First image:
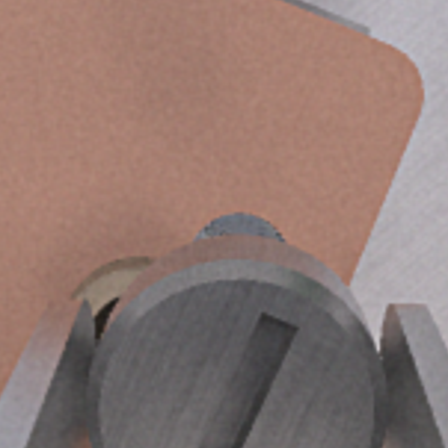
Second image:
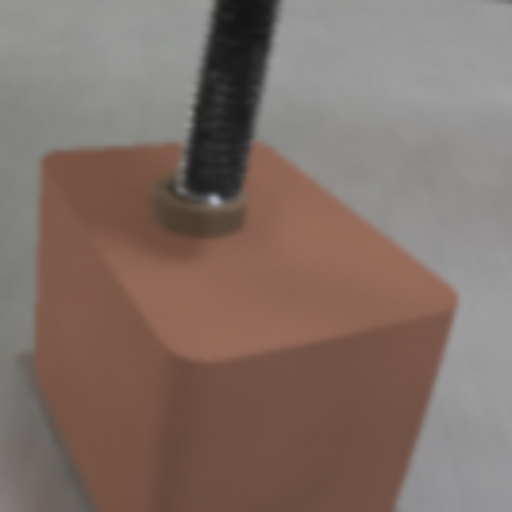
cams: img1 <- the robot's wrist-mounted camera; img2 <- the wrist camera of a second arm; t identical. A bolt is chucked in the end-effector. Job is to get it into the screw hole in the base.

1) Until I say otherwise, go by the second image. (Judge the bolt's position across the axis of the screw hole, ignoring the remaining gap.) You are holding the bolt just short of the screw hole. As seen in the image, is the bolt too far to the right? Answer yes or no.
Yes
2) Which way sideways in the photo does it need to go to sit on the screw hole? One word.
left
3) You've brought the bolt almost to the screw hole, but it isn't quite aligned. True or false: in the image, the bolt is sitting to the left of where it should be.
False
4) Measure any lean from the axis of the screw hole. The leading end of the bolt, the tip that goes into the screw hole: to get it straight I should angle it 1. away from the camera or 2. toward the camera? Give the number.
1
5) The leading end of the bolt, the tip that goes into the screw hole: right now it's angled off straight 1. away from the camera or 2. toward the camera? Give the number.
2
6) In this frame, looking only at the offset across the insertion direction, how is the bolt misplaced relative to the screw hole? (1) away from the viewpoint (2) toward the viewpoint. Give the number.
2
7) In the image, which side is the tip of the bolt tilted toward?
Left
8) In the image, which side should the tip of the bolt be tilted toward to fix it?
Right
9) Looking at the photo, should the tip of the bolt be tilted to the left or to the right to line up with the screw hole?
To the right.
